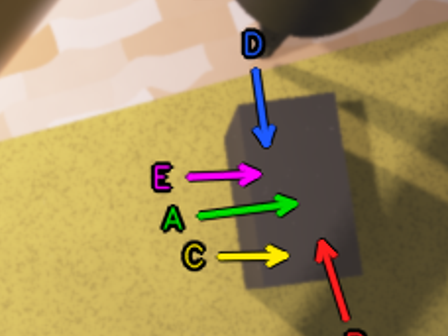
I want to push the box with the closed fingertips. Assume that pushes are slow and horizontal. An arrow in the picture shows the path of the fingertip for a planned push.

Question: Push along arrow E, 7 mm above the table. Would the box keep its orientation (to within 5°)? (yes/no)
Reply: no
